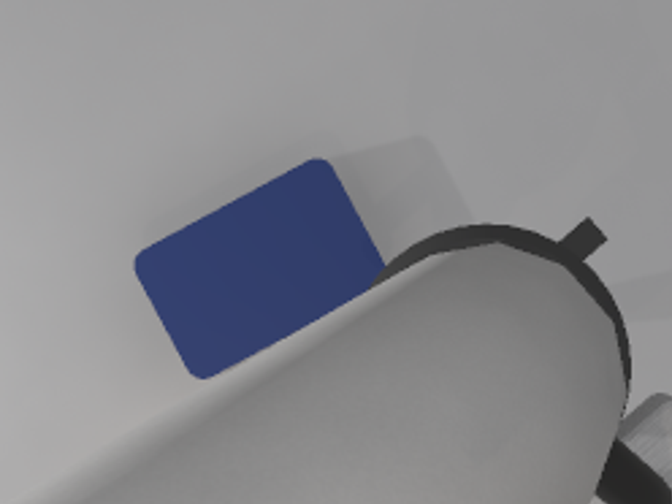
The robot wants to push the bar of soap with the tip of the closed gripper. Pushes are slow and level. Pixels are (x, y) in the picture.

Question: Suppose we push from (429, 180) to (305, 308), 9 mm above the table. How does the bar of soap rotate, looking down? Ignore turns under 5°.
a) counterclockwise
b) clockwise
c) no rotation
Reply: b
